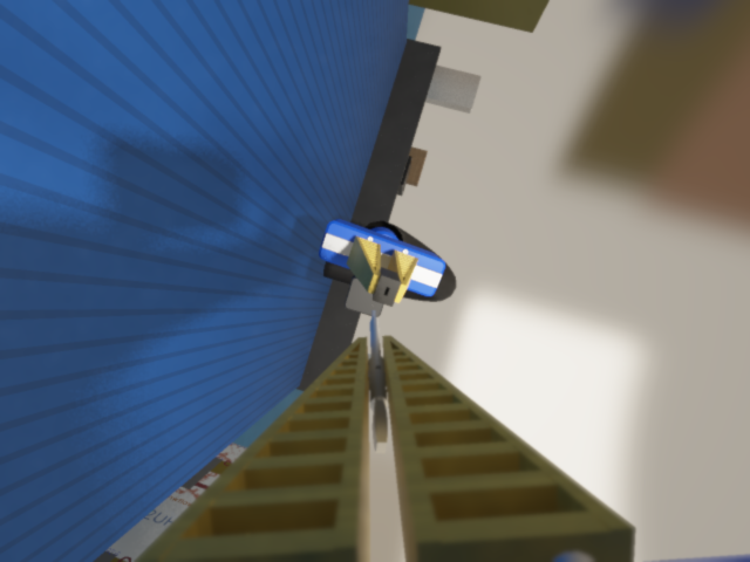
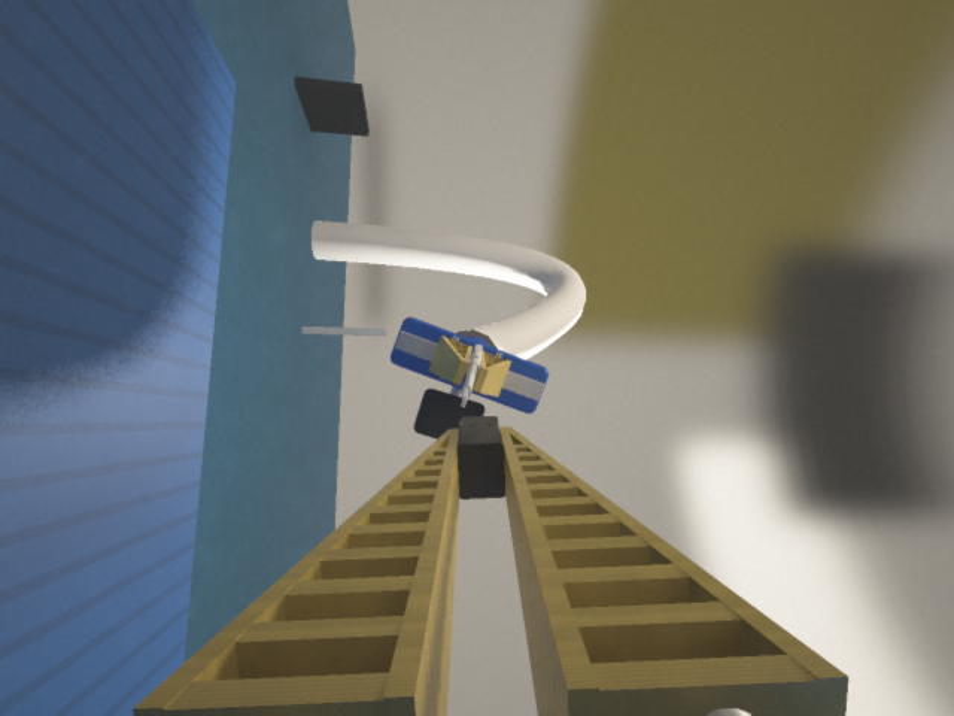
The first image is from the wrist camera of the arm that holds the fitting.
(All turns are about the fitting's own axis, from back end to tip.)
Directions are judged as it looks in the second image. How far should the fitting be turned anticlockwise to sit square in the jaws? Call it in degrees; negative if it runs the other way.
-8.8

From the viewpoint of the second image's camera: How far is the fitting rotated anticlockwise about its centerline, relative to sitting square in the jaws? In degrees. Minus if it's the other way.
8.8
